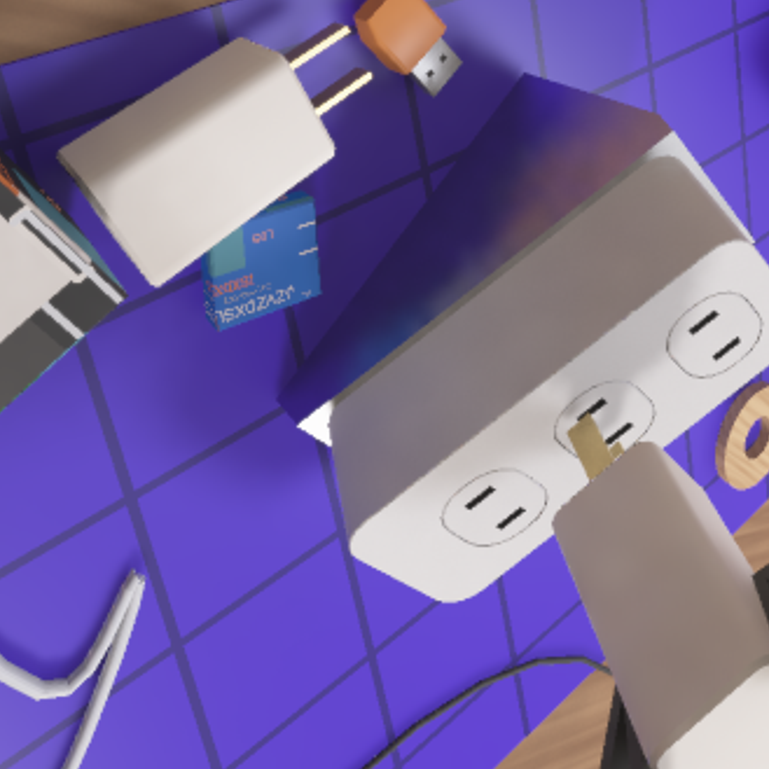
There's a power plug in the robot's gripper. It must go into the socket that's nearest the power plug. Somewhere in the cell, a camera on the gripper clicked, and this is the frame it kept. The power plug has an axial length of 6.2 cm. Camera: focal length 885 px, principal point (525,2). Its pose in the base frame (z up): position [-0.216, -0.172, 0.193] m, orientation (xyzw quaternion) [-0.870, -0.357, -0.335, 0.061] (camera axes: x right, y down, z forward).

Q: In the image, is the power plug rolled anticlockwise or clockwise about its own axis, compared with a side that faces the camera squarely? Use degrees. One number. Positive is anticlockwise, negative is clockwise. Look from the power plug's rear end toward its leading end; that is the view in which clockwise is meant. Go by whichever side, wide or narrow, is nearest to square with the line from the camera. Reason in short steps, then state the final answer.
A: Across its leading end, its midline runs from (582,446) to (604,427)
Square to the camera, that would run from (581,444) to (606,429)
So it's rolled about 14° anticlockwise
=> 14
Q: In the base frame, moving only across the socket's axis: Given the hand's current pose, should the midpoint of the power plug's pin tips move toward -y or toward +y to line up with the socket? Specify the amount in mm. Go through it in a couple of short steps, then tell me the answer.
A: Move to the right ≈ 3.7 mm, along [0.25, 0.88, 0.40]
Move further from the camera ≈ 1.1 mm, along [0.97, -0.23, -0.10]
y: 3.7 × 0.88 + 1.1 × -0.23 = 3.0 mm
=> 3.0 mm +y
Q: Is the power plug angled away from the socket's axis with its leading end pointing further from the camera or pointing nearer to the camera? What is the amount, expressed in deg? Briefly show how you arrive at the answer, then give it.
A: If it were straight, the power plug would be seen about 57° from end-on
It's seen about 51° from end-on
Its rear end leans 57 - 51 = 6° nearer to the camera, so its leading end points further from the camera
=> 6 degrees further
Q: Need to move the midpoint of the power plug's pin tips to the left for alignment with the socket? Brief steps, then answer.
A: Leading end at (593,436), socket at (605,422)
Gap along the axis ≈ 2.4 mm
Pushed straight in, it lands at (589,427)
Its miss has a component of 17.0 px to the left
Scale that way ≈ 4.56 px/mm
Offset = 17.0 / 4.56 = 3.7 mm
=> no
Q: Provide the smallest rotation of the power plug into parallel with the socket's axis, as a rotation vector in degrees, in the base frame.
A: [3, 5, 2]
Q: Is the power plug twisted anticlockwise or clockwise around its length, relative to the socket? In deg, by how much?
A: 0 degrees
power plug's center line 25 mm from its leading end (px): (644,535)
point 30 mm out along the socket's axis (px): (669,549)
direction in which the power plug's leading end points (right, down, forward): [-0.32, -0.33, 0.89]
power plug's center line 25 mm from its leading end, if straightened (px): (644,544)
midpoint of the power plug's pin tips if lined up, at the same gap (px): (610,431)
